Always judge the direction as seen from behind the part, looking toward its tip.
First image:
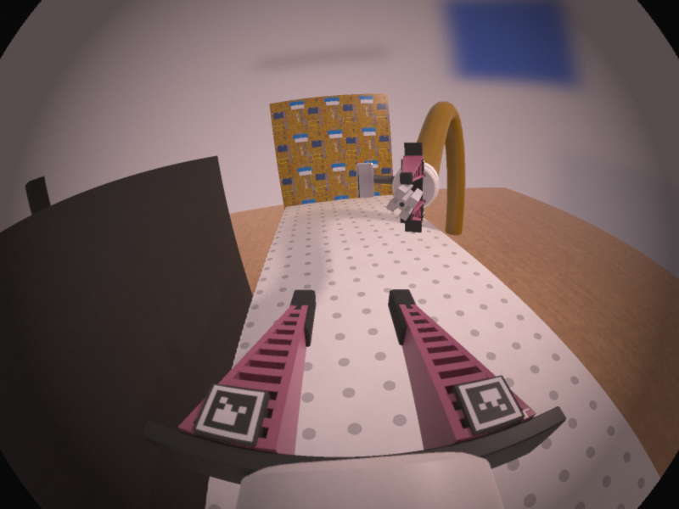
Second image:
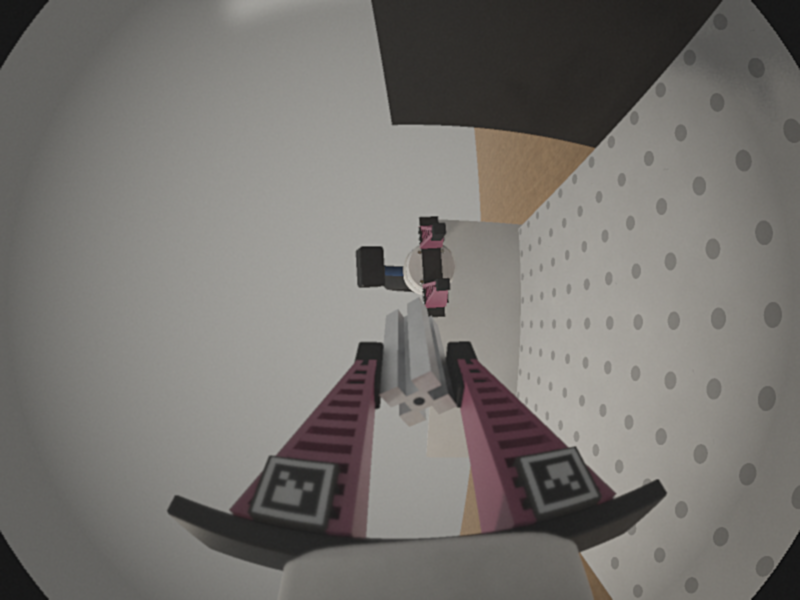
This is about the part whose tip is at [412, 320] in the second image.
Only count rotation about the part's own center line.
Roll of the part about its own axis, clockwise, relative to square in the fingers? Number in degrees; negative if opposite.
-32

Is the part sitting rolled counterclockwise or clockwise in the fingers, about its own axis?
counterclockwise

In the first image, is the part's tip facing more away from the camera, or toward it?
toward

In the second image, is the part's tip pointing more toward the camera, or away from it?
away
